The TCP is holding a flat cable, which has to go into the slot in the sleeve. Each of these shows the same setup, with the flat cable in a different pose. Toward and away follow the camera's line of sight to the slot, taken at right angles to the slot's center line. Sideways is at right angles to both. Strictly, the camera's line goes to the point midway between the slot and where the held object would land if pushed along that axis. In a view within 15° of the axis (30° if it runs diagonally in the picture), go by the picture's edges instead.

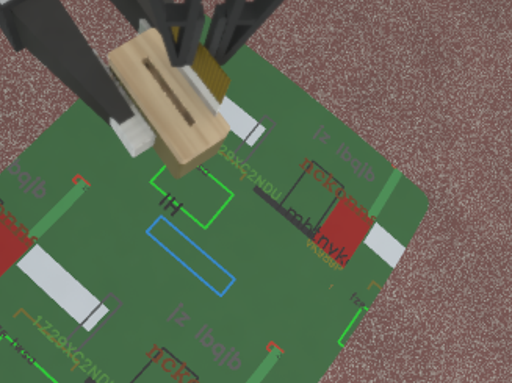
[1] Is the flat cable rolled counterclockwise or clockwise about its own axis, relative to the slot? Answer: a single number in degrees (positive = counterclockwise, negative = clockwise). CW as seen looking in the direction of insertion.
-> 0.8
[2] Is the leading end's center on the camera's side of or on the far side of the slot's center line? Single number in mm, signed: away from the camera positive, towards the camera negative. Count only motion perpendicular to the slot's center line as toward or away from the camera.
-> 3
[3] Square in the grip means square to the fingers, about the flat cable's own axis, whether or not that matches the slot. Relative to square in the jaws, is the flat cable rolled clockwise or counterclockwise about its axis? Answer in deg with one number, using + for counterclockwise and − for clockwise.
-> 31.0

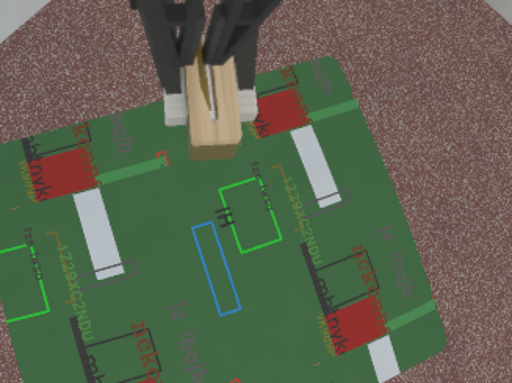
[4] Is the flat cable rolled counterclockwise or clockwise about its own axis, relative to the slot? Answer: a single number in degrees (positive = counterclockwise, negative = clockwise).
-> 1.3
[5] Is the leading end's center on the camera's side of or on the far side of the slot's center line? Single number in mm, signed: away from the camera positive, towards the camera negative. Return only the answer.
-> -13
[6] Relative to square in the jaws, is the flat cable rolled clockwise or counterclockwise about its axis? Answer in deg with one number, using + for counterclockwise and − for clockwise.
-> 0.0

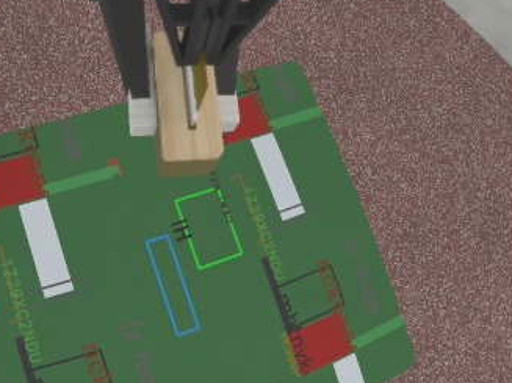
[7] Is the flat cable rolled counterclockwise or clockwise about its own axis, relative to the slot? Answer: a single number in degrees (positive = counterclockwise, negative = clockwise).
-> 0.0
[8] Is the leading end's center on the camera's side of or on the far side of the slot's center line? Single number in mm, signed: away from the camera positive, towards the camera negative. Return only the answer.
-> 0
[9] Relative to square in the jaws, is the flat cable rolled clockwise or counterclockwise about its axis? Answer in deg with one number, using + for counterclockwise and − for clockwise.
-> 0.0

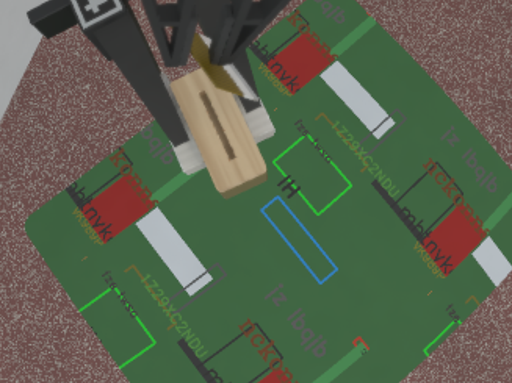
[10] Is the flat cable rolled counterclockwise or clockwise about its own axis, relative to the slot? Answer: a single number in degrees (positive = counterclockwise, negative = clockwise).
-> 10.0
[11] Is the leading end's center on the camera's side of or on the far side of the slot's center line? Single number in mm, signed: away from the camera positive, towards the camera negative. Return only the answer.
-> 8
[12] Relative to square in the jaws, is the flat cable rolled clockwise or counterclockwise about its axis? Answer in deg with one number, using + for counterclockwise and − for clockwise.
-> 32.3

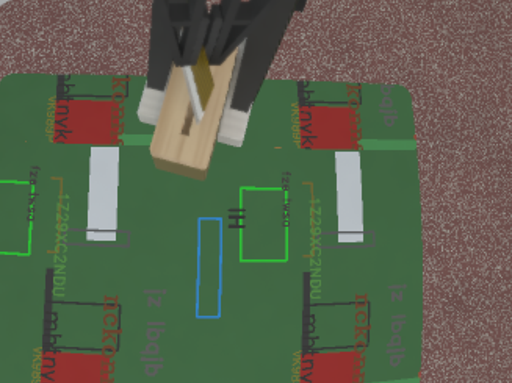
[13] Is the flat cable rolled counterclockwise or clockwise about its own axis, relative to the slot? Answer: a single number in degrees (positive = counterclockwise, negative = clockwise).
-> 28.2
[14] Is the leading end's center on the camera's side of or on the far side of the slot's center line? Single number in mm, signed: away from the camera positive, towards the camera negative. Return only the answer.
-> 2
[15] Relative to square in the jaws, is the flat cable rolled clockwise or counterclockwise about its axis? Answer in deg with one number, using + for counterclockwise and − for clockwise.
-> 7.8

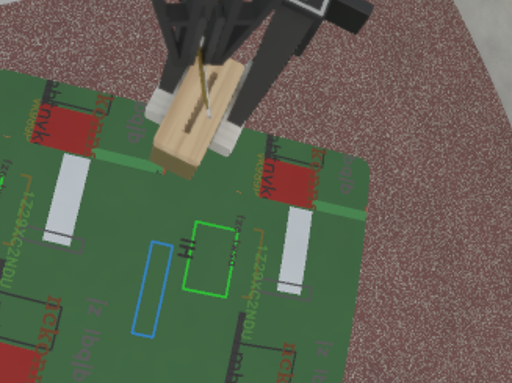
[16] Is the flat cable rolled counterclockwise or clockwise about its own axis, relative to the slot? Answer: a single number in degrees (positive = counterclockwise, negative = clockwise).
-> 30.3
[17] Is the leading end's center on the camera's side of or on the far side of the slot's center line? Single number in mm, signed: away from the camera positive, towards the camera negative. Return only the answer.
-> -5
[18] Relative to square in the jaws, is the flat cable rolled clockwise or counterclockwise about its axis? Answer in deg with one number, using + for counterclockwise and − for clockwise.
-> 0.7

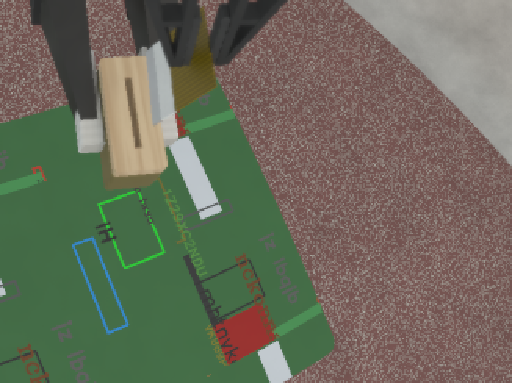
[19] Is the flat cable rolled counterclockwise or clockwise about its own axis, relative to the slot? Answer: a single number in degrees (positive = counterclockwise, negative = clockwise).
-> -4.8
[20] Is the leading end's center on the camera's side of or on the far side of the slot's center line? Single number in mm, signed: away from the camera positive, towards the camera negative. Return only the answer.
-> -2
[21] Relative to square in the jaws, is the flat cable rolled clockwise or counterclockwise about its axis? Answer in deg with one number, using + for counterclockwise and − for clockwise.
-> 0.7

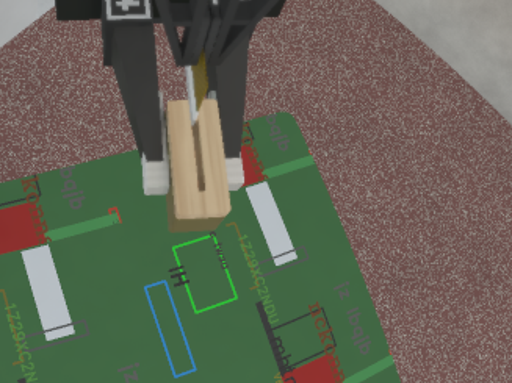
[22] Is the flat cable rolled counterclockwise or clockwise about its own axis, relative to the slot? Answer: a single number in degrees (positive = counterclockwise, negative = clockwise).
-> 0.0
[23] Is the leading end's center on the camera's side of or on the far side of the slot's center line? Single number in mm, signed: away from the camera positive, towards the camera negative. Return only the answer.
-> 8
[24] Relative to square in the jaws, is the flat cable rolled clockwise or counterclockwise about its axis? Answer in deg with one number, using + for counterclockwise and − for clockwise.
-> 0.0
